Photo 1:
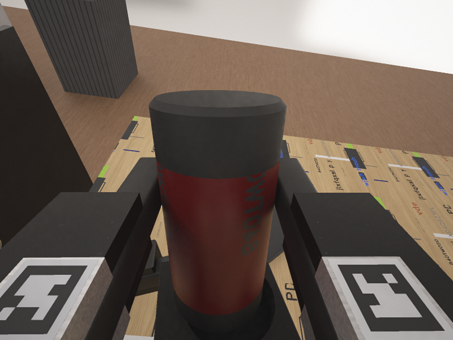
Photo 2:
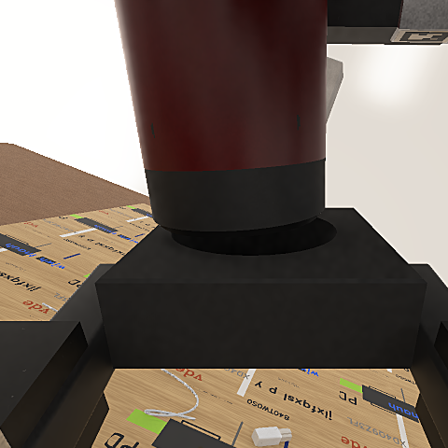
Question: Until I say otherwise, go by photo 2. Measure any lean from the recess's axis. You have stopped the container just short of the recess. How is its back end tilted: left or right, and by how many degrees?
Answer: Left, 3°
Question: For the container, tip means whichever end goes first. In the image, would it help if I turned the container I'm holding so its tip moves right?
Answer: No
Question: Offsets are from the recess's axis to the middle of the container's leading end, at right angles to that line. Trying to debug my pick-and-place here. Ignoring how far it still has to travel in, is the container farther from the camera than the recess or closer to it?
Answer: Closer
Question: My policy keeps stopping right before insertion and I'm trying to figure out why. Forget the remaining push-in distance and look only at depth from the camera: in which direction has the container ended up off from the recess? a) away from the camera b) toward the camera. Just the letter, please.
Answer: b
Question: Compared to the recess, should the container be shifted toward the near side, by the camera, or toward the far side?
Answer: Toward the far side, 5.2 mm.
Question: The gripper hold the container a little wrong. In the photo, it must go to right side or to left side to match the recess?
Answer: Right side
